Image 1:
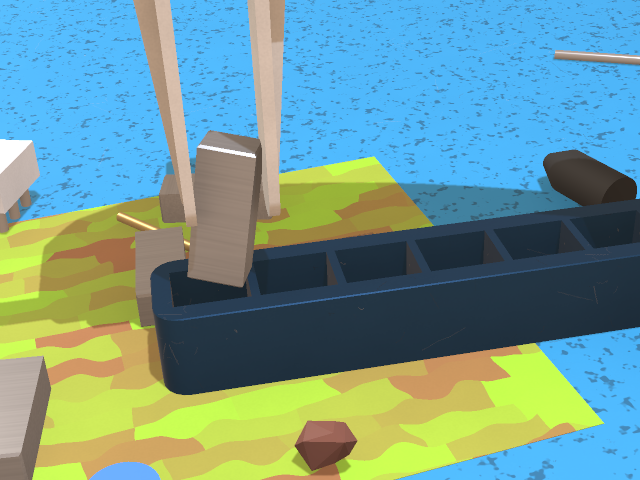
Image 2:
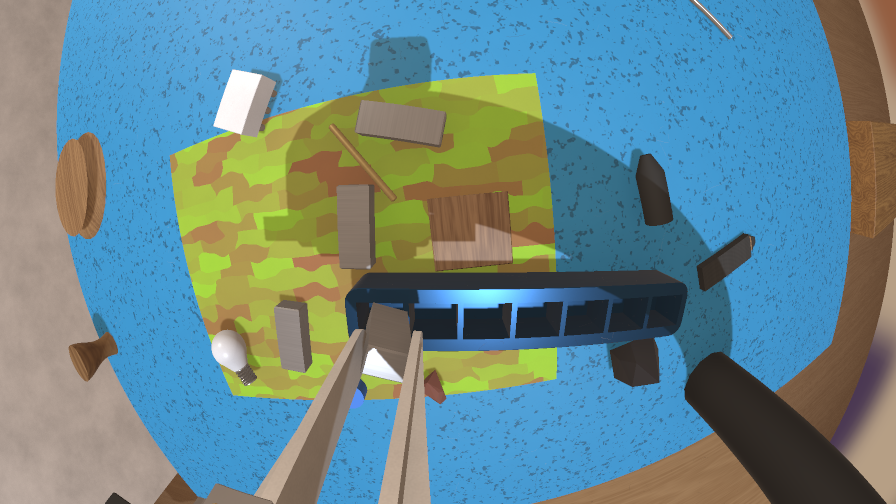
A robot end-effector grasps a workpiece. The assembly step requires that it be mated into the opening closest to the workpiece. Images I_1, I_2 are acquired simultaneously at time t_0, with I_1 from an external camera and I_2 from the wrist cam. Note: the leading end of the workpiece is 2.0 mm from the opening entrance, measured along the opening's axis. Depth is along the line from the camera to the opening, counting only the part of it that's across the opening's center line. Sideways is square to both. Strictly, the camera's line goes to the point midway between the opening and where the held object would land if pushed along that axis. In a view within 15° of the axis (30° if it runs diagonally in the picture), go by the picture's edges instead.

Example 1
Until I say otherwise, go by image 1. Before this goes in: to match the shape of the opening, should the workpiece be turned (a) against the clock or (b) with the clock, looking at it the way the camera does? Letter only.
a

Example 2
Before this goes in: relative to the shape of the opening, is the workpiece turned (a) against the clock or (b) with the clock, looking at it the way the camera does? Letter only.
b

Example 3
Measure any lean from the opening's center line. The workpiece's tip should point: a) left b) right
b

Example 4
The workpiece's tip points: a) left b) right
a

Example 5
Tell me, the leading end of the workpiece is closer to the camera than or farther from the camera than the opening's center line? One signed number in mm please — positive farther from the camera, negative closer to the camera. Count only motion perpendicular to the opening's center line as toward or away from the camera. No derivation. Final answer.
2.9

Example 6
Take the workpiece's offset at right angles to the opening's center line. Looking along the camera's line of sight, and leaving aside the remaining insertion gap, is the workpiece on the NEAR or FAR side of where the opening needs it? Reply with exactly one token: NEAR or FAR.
FAR

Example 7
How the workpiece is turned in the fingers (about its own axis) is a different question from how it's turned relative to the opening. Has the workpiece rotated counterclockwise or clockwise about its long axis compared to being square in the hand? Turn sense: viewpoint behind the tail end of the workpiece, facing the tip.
Clockwise
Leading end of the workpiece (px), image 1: (219, 273)
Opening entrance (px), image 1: (209, 284)
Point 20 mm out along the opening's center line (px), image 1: (203, 234)
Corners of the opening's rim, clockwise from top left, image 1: (169, 272), (244, 262), (251, 296), (172, 307)
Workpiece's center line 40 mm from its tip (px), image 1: (229, 169)
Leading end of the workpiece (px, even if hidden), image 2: (386, 318)
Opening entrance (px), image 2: (380, 321)
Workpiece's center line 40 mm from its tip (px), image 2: (386, 354)
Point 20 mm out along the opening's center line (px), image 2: (372, 337)
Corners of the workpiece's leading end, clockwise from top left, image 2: (374, 303), (405, 312), (398, 332), (368, 324)
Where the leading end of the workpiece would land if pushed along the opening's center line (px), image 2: (387, 316)
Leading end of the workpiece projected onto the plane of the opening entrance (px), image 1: (220, 278)
